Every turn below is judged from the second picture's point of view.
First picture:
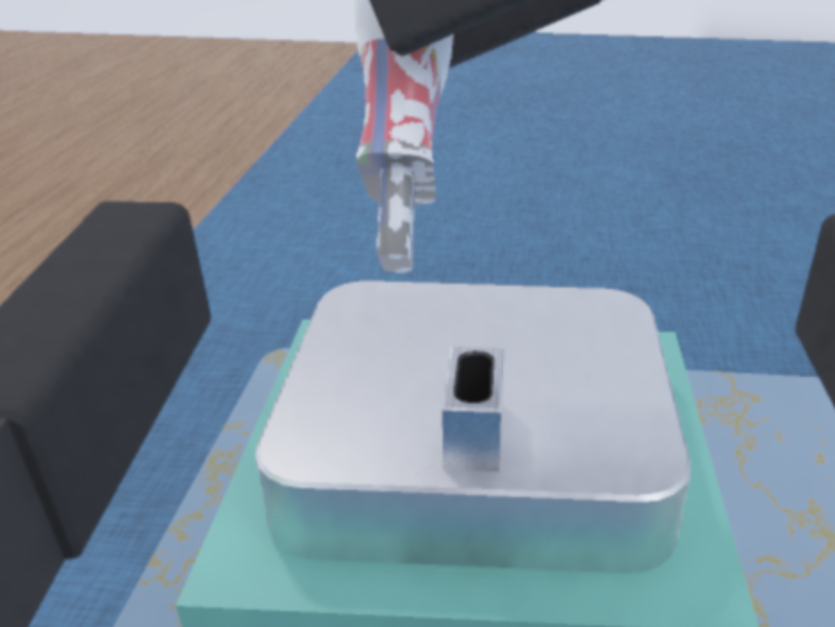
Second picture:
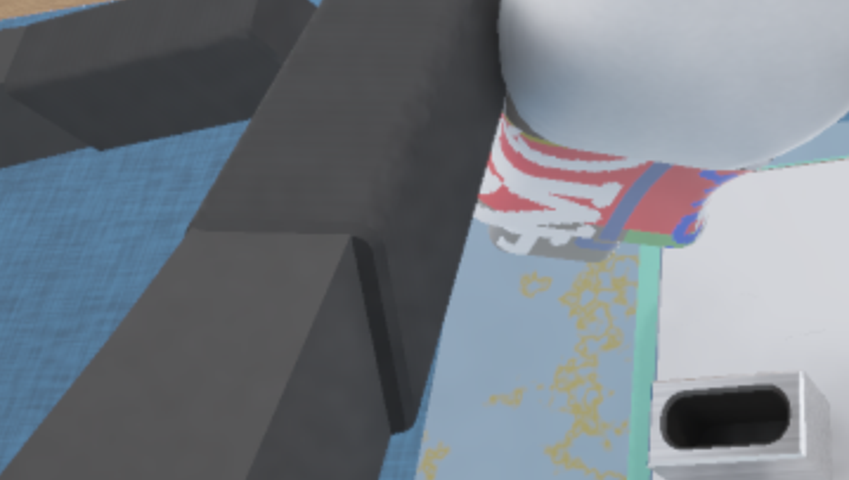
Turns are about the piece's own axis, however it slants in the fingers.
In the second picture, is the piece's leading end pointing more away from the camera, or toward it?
away
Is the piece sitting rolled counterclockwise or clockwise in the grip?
counterclockwise
